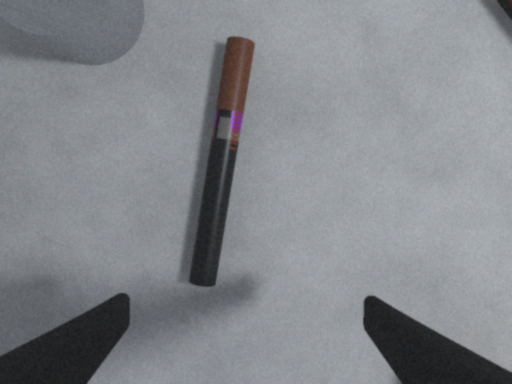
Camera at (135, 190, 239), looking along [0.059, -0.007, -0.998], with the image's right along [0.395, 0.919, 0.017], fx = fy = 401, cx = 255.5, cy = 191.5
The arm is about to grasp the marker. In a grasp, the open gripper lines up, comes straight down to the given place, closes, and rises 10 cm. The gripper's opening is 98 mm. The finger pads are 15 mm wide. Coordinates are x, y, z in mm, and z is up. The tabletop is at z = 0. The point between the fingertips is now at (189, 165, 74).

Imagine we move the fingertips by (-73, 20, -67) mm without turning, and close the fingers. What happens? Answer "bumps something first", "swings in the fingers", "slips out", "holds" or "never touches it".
holds
